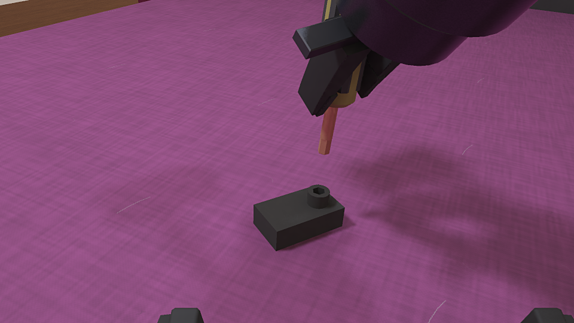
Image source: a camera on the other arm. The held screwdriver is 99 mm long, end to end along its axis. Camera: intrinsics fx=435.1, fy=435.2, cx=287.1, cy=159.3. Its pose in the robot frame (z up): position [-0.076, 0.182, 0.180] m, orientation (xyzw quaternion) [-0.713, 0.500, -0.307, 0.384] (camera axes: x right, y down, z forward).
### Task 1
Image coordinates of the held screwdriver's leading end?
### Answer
(323, 152)

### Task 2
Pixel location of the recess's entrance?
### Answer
(318, 190)

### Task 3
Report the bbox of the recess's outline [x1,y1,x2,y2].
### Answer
[313, 187, 324, 194]

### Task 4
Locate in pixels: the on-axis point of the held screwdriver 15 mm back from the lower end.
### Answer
(327, 129)

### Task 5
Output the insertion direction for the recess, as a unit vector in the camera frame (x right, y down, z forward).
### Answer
[-0.05, 0.85, 0.52]

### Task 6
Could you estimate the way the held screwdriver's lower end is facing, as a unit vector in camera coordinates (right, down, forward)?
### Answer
[-0.12, 0.86, 0.49]

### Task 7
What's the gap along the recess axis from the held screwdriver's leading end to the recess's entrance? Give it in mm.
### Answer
27.3 mm

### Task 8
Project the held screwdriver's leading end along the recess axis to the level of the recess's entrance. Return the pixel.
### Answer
(319, 190)

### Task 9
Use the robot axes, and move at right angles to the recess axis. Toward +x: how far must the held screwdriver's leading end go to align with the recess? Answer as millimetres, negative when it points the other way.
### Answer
-0.9

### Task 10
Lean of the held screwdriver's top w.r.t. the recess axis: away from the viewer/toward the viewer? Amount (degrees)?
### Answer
2 degrees away

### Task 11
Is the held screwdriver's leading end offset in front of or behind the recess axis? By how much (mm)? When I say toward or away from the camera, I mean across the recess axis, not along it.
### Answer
0.9 mm behind

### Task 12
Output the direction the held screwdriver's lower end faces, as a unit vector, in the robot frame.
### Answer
[-0.05, 0.06, -1.00]

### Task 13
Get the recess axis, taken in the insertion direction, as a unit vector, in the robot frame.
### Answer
[0.00, 0.00, -1.00]

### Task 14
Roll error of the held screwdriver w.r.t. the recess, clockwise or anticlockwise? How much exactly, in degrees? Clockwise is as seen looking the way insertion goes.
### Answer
Unclear from this view: probably between 15 degrees clockwise and 21 degrees anticlockwise. A closer look or another angle would help.

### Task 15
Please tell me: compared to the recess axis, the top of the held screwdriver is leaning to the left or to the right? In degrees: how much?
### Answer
4 degrees right
